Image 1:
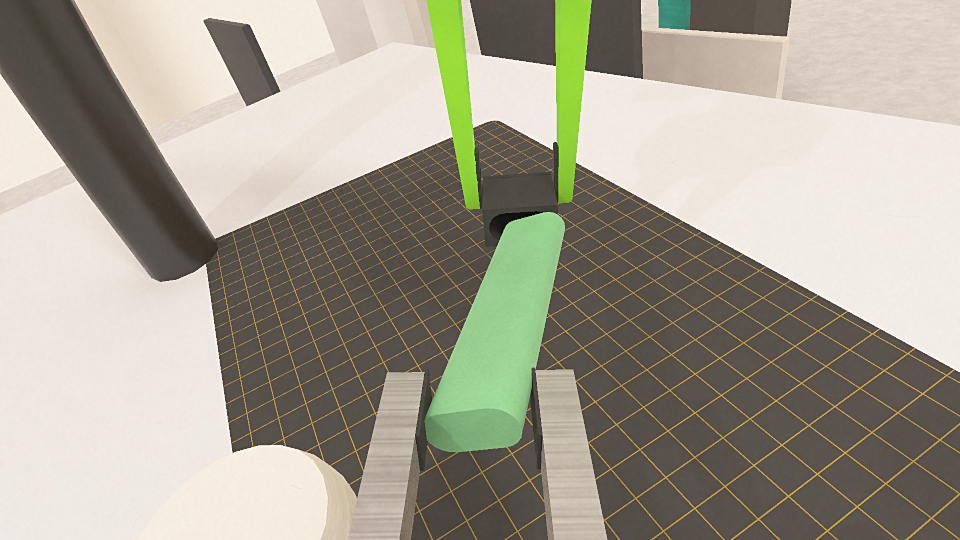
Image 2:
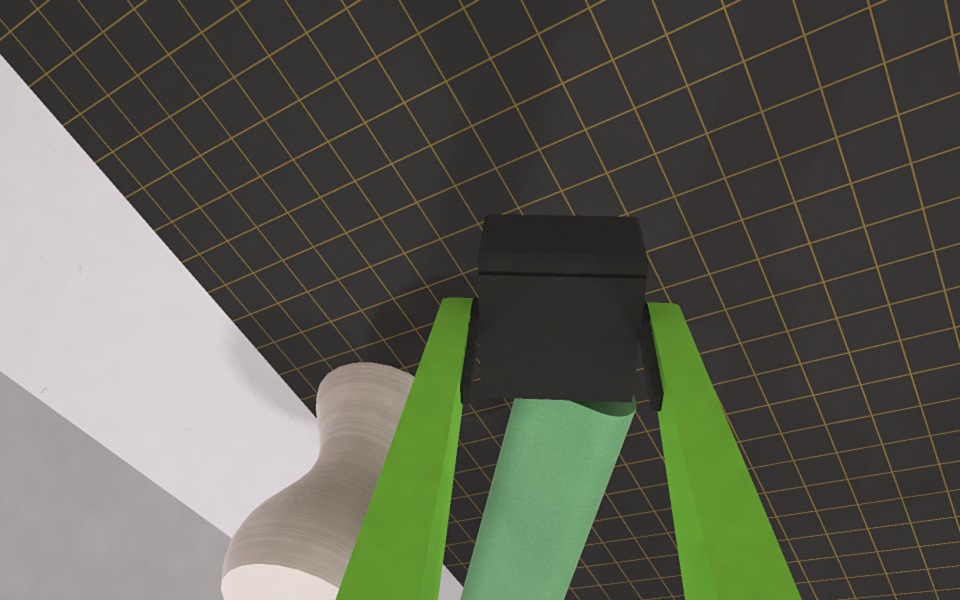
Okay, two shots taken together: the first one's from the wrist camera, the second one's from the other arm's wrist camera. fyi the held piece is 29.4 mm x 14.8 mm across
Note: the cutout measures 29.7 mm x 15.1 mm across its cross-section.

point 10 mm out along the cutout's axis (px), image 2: (554, 404)
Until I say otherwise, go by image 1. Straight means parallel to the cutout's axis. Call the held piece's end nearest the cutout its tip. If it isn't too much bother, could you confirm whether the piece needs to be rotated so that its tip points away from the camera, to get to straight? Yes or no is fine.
No
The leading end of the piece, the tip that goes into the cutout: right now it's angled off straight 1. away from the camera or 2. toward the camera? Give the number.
1
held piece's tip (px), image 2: (579, 385)
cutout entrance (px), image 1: (520, 226)
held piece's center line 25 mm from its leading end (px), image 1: (525, 257)
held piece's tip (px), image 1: (533, 230)
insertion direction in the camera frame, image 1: [0.01, -0.56, 0.83]
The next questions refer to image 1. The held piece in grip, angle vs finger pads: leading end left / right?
right
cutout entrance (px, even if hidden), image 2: (555, 372)
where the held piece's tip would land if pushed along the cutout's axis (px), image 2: (580, 372)
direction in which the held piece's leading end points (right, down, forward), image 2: [0.19, -0.85, -0.49]
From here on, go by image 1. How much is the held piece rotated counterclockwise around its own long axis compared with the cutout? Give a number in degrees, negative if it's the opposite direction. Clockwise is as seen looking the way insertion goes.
18
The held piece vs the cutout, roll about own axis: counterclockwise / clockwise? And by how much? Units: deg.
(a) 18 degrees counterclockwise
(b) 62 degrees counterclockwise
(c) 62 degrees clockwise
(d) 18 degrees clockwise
a
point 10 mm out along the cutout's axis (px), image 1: (521, 237)
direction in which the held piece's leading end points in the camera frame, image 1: [0.22, -0.51, 0.83]
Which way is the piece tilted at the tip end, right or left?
Right
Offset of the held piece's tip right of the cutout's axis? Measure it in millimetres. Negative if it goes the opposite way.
5.9
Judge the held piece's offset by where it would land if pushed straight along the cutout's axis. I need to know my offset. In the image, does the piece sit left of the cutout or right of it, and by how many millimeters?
Right of it, 5.9 mm
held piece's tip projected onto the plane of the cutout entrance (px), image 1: (533, 226)
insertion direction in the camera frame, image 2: [-0.02, -0.84, -0.54]
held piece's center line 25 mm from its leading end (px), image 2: (554, 461)
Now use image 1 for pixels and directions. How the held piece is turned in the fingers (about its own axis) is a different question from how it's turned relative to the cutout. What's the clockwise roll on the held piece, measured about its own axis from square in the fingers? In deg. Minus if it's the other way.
-20
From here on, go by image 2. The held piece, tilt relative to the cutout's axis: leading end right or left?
right
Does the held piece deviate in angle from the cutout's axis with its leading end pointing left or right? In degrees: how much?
12 degrees right
